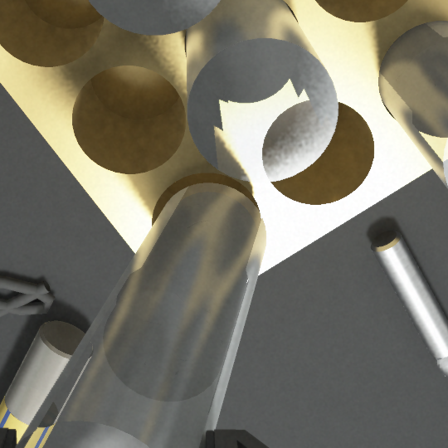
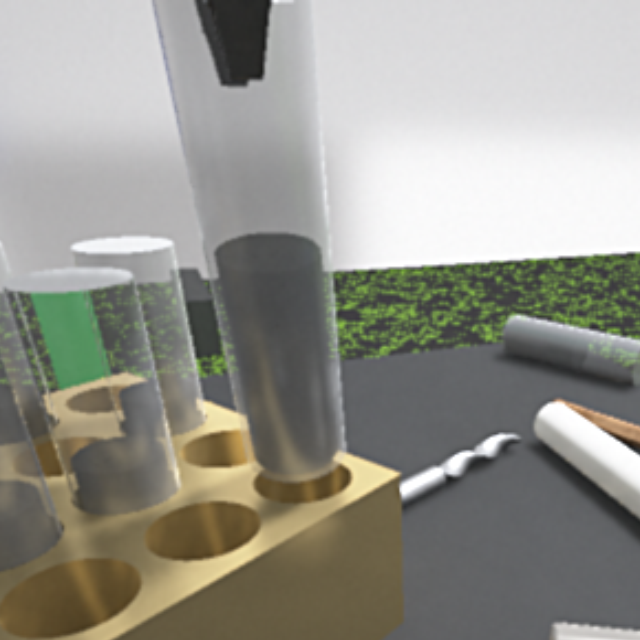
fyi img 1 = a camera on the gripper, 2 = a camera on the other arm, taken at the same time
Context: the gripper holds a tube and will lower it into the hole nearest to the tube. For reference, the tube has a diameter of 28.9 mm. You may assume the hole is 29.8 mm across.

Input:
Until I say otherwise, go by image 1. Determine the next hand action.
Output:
Tilt the tube's rear end 11° right and 3° farther from the camera, pivoting on its tip. Move the tube 1.4 mm left and 0.8 mm farther from the camera. Then guide it straight in.
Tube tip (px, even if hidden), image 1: [212, 233]
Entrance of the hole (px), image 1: [206, 223]
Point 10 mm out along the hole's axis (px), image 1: [207, 239]
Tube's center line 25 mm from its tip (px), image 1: [194, 274]
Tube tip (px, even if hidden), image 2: [296, 453]
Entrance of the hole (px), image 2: [303, 479]
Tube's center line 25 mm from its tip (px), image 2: [286, 380]
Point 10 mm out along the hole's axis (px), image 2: [299, 449]
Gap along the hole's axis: 8.1 mm
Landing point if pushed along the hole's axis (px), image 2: [299, 477]
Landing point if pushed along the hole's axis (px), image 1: [211, 220]
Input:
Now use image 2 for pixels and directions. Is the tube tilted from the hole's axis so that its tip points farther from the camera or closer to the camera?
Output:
Farther
